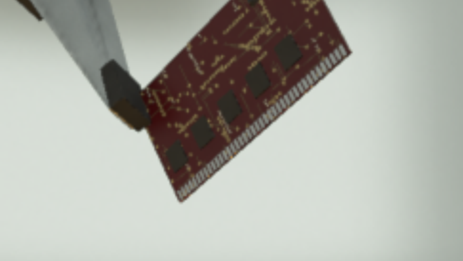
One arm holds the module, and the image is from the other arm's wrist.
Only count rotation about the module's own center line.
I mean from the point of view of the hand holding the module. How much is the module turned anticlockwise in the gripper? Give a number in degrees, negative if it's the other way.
-15.7

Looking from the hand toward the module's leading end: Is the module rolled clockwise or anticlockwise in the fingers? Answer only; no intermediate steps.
clockwise
